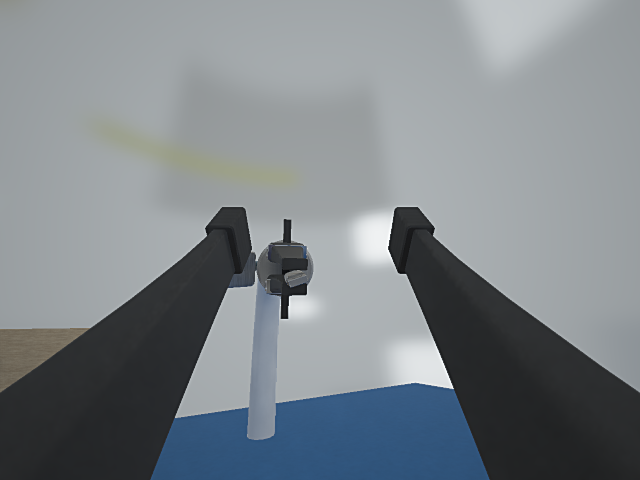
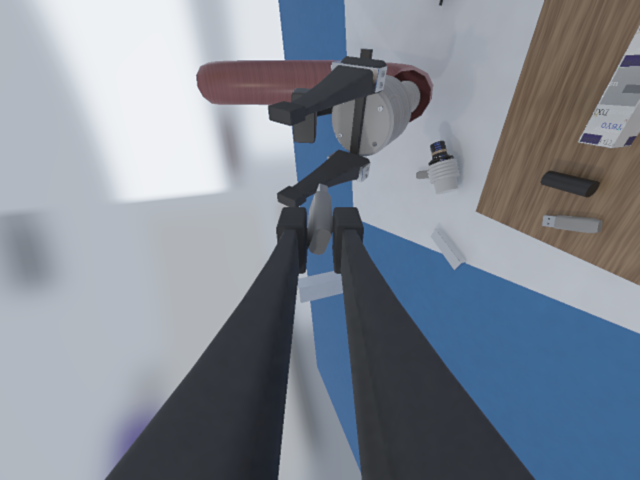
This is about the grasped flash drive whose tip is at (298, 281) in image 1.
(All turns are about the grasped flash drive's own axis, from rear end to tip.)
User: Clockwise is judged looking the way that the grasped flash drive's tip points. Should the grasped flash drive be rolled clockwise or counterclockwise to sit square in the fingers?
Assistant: counterclockwise
